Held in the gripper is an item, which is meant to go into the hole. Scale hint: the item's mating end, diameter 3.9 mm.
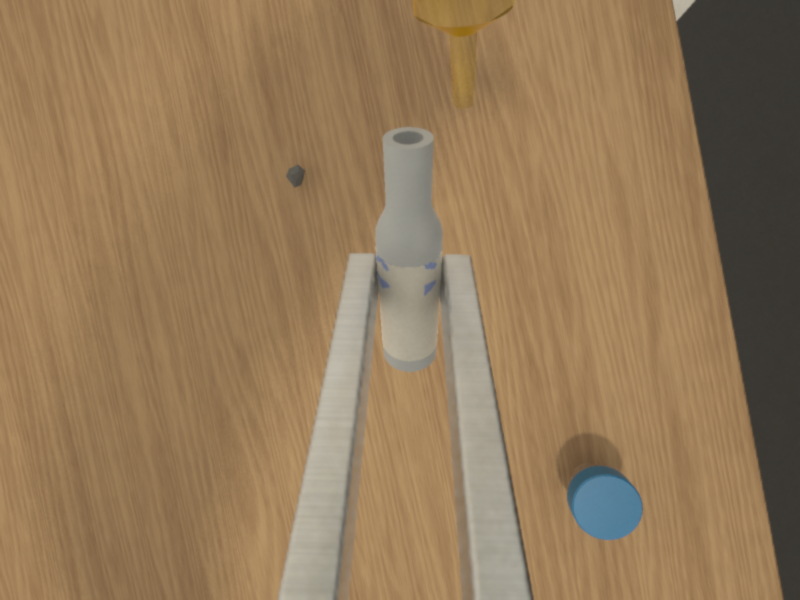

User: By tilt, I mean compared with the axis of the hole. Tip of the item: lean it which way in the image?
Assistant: Left

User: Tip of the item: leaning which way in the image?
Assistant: Right

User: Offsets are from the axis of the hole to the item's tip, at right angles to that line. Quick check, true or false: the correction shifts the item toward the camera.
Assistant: True

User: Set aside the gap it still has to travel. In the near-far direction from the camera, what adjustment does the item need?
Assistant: Move it nearer the camera.

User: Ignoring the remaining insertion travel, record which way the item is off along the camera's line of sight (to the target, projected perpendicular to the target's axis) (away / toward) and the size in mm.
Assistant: Away, 3.6 mm

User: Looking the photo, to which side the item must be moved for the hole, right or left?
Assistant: Left

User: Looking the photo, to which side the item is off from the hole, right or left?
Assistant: Right

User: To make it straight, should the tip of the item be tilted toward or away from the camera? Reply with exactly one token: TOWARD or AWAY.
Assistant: TOWARD

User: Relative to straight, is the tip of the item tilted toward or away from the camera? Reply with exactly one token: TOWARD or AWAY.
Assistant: AWAY

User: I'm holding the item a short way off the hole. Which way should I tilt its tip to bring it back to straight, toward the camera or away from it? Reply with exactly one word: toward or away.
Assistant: toward
